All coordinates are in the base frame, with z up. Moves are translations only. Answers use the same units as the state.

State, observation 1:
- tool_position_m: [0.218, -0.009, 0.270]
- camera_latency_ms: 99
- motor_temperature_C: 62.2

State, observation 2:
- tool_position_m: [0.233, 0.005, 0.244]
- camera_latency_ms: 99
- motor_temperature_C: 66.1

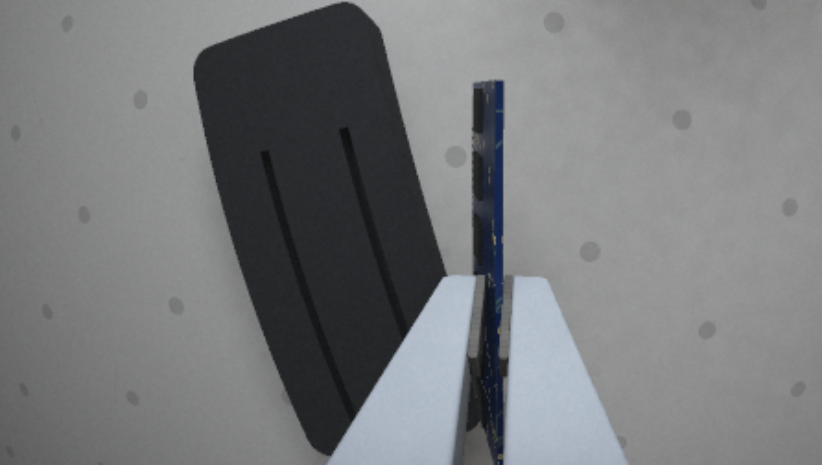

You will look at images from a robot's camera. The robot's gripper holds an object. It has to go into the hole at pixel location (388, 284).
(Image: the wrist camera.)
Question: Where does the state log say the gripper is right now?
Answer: [0.233, 0.005, 0.244]

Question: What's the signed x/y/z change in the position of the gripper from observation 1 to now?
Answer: [0.015, 0.014, -0.026]
